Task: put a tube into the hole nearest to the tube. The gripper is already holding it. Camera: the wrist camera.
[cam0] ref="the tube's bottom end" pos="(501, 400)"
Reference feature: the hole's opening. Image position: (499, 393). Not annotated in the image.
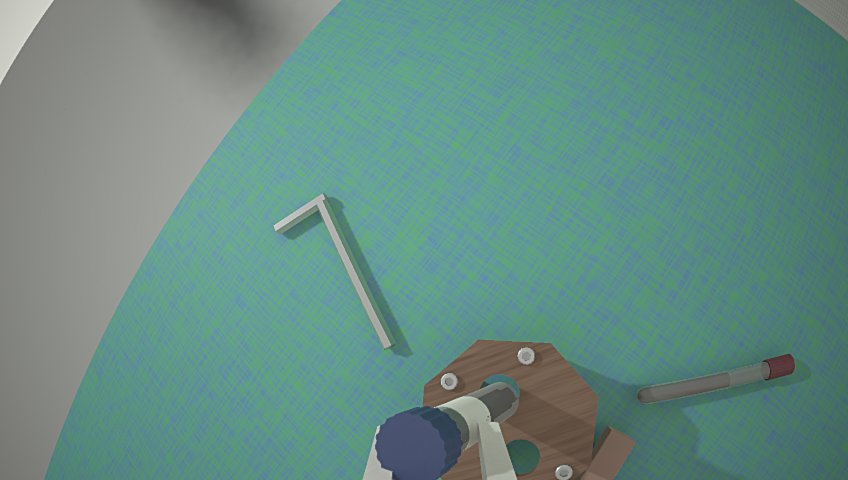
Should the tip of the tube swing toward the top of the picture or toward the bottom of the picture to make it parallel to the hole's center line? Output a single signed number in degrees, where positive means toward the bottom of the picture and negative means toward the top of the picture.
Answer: 1
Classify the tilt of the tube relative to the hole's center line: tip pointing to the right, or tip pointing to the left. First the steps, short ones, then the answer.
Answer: Tip at (501, 400)
50 mm back along its center line: (451, 428)
If it were straight, that would be at (490, 428)
The difference has a component of 40.0 px to the left
At about 3.71 px/mm, that's 40.0 / 3.71 = 10.8 mm
Its back end leans asin(10.8 / 50) = 12° that way, so its tip points to the right
So: Right
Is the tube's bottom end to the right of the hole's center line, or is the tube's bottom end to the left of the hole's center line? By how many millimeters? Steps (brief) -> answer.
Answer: Tip at (501, 400), hole at (499, 393)
Gap along the axis ≈ 1.5 mm
Pushed straight in, it lands at (501, 399)
Its miss has a component of 2.2 px to the right
Scale that way ≈ 2.62 px/mm
Offset = 2.2 / 2.62 = 0.8 mm
So: 0.8 mm right
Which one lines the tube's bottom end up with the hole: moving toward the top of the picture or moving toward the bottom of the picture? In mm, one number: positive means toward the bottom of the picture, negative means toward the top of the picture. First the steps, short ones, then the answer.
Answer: Tip at (501, 400), hole at (499, 393)
Gap along the axis ≈ 1.5 mm
Pushed straight in, it lands at (501, 399)
Its miss has a component of 5.6 px toward the bottom of the picture
Scale that way ≈ 2.55 px/mm
Offset = 5.6 / 2.55 = 2.2 mm
So: -2.2
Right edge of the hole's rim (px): (519, 393)
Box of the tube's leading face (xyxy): [485, 383, 517, 416]
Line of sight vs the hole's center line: 9°
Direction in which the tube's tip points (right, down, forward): [0.43, 0.18, 0.88]
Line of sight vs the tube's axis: 18°
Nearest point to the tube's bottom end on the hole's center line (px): (499, 394)
